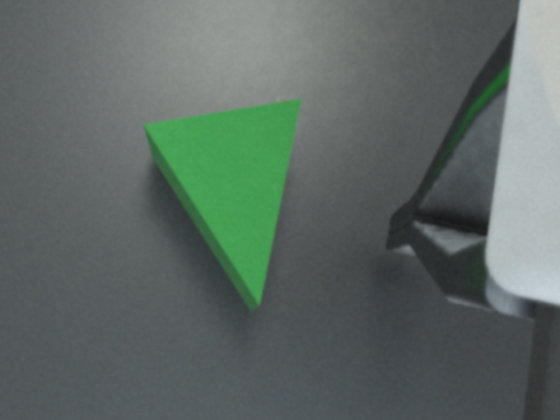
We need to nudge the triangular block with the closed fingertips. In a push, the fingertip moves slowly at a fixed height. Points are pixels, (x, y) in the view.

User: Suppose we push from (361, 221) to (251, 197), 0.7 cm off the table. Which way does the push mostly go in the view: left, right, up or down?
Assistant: left

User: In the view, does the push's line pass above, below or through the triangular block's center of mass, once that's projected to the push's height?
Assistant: Through it

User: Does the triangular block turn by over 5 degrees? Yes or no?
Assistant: No
